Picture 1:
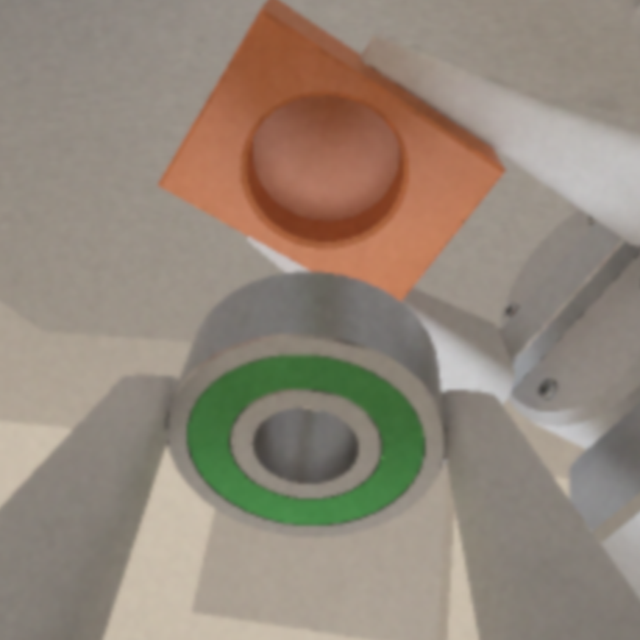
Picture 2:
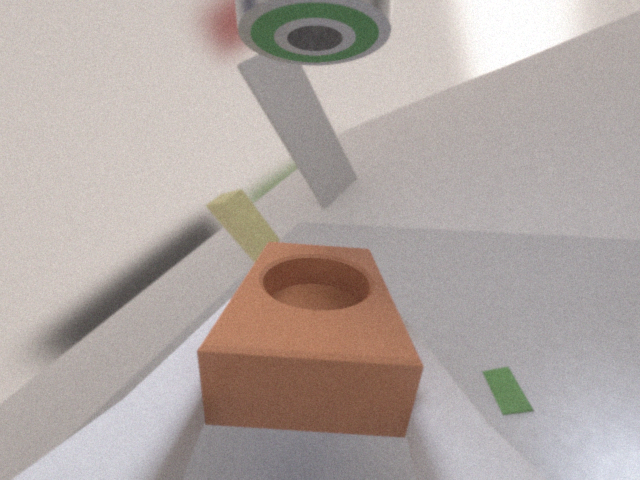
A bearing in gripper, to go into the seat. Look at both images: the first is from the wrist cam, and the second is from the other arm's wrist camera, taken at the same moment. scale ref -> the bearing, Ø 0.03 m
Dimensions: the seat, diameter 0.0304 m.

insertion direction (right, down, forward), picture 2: [-0.07, 0.94, 0.32]

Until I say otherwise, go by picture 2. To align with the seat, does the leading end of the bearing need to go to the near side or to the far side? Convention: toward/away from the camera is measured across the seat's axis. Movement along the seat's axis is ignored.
far side

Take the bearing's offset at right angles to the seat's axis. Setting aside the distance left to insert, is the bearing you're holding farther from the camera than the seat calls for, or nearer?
Nearer
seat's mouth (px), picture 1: (325, 174)
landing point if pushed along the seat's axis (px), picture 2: (302, 279)

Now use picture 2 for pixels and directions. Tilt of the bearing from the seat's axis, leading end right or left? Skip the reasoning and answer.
right

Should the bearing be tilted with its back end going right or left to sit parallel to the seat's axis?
right
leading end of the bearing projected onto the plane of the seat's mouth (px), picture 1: (325, 196)
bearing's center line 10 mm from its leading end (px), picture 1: (307, 438)
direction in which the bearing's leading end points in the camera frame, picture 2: [0.01, 0.95, 0.32]
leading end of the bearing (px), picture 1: (314, 375)

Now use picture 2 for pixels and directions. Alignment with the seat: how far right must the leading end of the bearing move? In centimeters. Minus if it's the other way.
+0.40

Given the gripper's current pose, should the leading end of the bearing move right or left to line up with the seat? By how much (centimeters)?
0.40 cm right
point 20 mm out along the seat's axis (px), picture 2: (322, 207)
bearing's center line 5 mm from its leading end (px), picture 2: (314, 9)
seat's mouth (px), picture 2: (317, 275)
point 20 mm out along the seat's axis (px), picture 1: (322, 217)
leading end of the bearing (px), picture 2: (315, 39)

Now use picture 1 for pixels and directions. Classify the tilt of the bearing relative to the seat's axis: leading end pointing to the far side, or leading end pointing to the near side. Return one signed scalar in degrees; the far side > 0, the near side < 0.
-4.0

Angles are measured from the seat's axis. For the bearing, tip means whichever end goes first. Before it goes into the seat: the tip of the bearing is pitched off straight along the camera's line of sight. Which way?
Toward the lens
